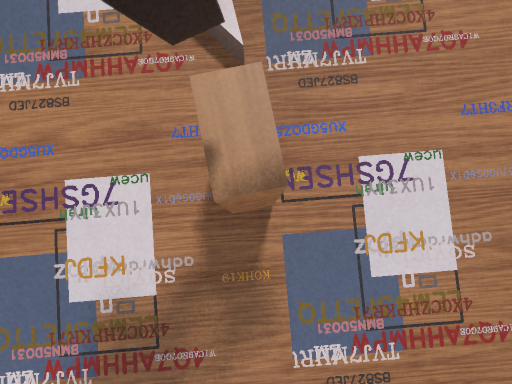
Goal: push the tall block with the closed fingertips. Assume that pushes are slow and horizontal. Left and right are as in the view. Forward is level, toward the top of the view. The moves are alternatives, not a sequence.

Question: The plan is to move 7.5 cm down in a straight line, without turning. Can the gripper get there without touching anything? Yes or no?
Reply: No

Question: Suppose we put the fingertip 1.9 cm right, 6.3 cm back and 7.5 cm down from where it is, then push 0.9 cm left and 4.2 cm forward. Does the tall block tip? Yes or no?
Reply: Yes

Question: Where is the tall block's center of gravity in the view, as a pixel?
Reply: (243, 159)
